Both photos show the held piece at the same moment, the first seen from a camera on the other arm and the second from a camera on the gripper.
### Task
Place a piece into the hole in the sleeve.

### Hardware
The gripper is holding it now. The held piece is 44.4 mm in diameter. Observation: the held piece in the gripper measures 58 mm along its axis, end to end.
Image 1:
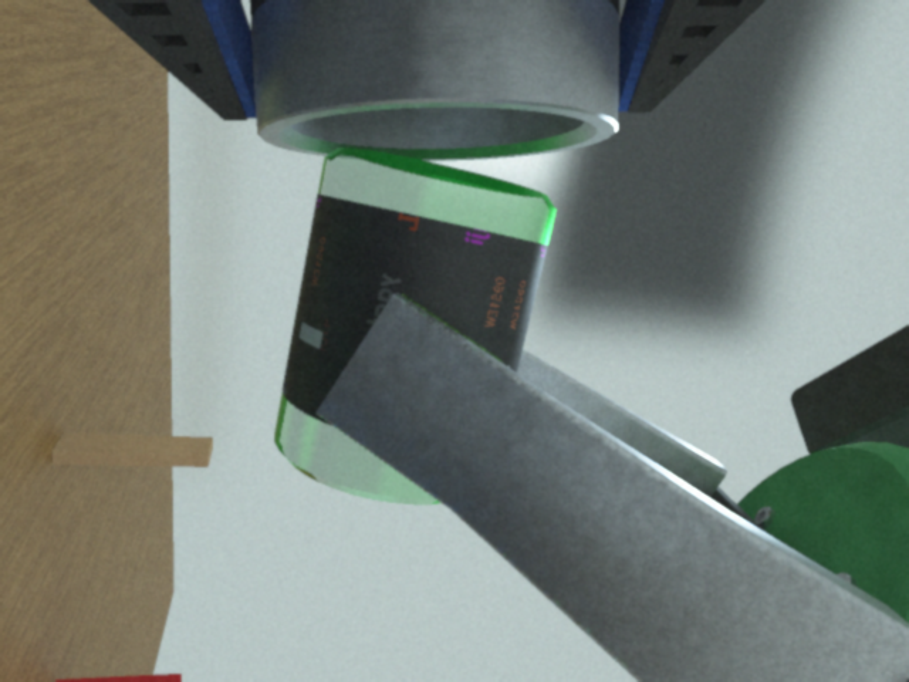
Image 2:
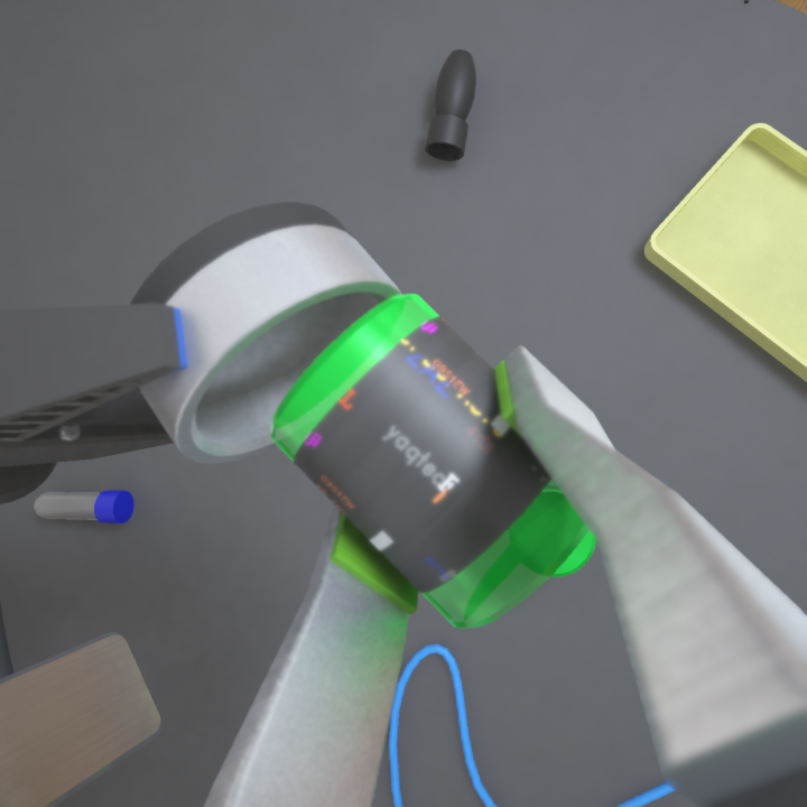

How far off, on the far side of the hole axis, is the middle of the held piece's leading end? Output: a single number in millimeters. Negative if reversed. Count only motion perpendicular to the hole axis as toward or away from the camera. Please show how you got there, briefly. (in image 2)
Image 2: leading end at (341, 363), hole at (301, 379)
Image 1: leading end at (443, 174), hole at (438, 139)
Let g be the gap along the axis, d the offset away from image 2's camera, and s the offset to the right in image 2
s ≈ 9.3 mm
In image 2 it looks 2.3 mm out along the axis: 0.91 g + 0.41 d - 0.02 s = 2.3
In image 1 it looks 0.8 mm across the axis (right is positive): -0.92 d - 0.39 s = 0.8
Solving: g = 4.9 mm, d = -4.8 mm
=> -4.8

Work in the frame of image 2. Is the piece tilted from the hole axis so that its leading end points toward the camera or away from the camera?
Toward

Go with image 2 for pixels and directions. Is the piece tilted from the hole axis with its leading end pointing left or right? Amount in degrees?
Left, 7 degrees

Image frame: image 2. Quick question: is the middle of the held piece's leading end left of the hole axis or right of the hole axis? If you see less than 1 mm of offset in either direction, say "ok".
Right
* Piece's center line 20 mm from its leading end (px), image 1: (421, 277)
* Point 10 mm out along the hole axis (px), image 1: (439, 198)
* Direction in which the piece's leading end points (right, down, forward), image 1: [0.21, -0.96, -0.16]
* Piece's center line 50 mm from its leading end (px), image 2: (504, 527)
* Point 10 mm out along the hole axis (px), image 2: (326, 412)
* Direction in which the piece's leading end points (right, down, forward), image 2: [-0.71, -0.70, 0.07]
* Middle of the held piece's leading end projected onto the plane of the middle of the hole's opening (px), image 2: (328, 347)
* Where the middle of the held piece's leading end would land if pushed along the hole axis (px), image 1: (442, 148)
